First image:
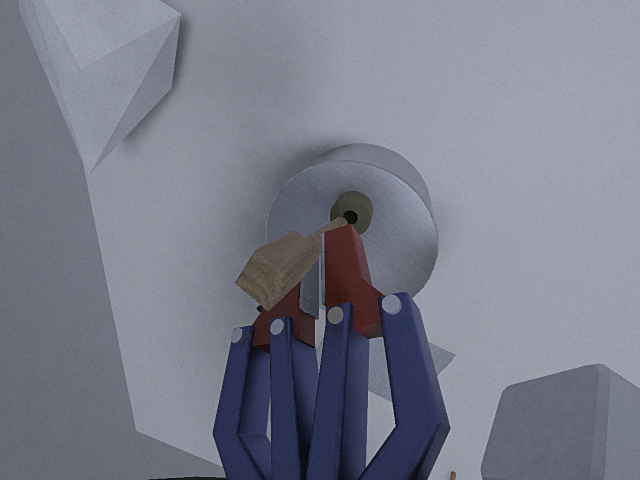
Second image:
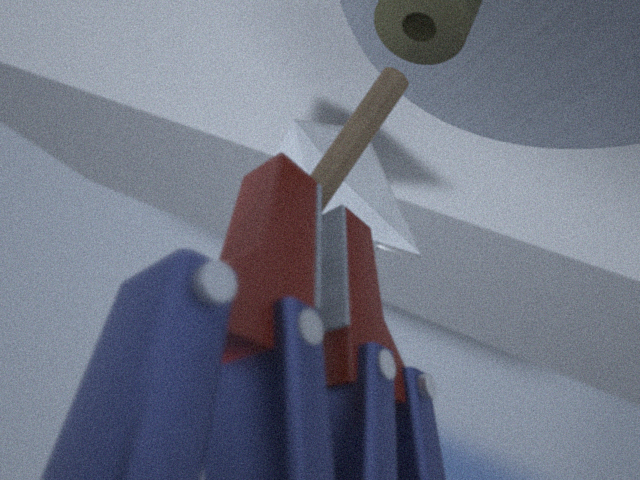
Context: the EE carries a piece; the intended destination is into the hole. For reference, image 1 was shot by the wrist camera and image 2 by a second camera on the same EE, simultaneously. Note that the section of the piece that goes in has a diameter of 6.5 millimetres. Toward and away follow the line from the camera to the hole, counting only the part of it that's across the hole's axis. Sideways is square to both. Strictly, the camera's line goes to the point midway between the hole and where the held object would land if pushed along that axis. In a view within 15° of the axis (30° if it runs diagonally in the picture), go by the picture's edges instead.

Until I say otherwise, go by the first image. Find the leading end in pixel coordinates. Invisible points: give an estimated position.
(340, 223)
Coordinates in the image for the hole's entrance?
(350, 217)
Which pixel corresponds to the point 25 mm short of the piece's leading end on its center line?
(324, 235)
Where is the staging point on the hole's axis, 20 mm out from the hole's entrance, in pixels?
(342, 235)
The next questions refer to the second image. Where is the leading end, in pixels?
(395, 78)
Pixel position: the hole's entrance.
(418, 28)
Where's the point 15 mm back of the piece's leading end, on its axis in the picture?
(356, 135)
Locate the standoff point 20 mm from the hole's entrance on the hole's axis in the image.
(384, 104)
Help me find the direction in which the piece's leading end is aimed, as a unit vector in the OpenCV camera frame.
[0.56, -0.82, 0.09]
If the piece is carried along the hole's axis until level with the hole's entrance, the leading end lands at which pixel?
(413, 38)
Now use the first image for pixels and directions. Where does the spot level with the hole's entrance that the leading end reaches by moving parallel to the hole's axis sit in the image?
(344, 215)
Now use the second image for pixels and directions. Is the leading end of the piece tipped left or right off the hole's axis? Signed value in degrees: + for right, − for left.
+10
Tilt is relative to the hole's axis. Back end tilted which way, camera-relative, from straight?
Away from the camera.
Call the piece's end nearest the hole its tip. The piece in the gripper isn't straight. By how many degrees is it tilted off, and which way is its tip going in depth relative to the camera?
9°, tip toward the camera
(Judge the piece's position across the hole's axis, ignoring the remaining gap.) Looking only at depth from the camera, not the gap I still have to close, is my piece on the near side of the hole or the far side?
It's on the far side.
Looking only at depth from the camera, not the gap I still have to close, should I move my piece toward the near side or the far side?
Toward the near side.
